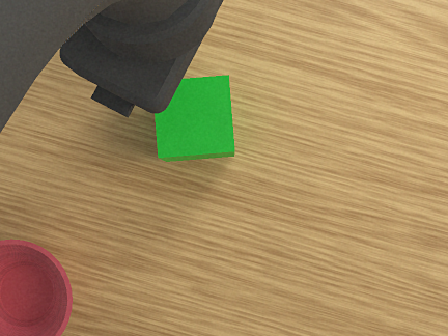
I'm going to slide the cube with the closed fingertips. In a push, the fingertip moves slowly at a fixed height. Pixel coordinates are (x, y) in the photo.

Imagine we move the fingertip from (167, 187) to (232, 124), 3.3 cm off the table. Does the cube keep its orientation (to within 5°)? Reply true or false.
false
